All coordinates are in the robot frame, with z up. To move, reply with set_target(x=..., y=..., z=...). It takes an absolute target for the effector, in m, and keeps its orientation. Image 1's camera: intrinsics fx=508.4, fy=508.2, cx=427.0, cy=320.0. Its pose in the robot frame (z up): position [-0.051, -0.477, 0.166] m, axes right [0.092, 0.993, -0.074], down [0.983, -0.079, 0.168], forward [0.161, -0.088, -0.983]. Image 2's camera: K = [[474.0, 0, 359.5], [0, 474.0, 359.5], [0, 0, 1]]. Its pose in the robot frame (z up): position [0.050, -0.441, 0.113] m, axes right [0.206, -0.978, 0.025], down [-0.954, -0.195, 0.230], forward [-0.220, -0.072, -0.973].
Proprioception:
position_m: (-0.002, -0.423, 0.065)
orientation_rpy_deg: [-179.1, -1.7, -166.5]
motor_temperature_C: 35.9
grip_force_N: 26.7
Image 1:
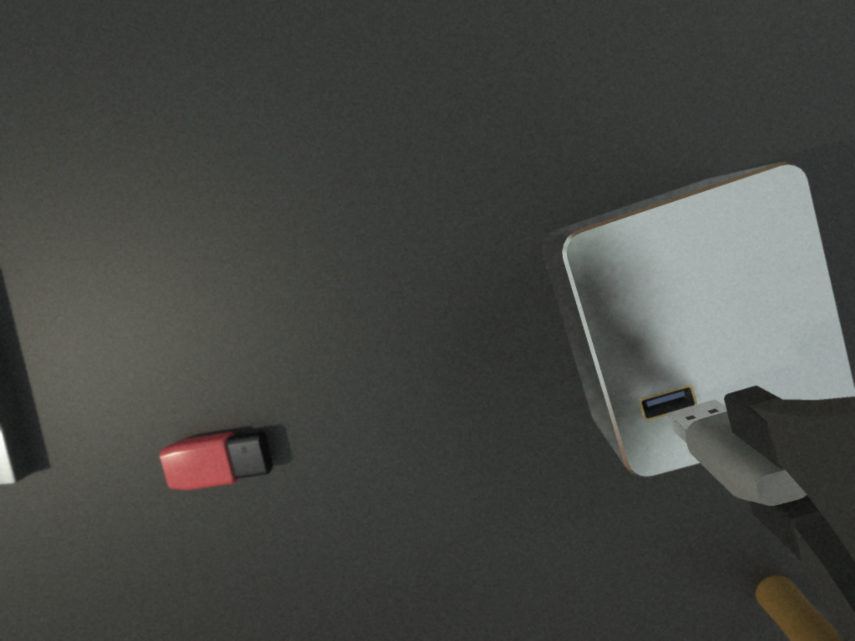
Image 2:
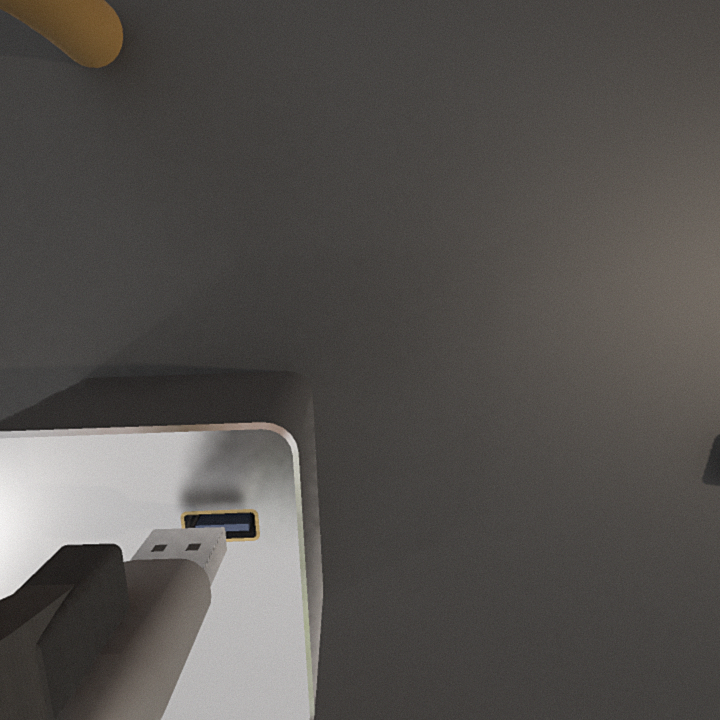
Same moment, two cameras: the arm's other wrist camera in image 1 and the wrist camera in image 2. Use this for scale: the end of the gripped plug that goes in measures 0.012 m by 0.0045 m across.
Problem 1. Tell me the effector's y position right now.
-0.423 m
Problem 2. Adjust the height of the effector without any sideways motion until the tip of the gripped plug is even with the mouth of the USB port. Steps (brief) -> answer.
Now at (-0.002, -0.423, 0.065)
Move by (0.000, 0.000, -0.006)
x: -0.002 + 0.000 = -0.002
y: -0.423 + 0.000 = -0.423
z: 0.065 - 0.006 = 0.059
Final answer: set_target(x=-0.002, y=-0.423, z=0.059)
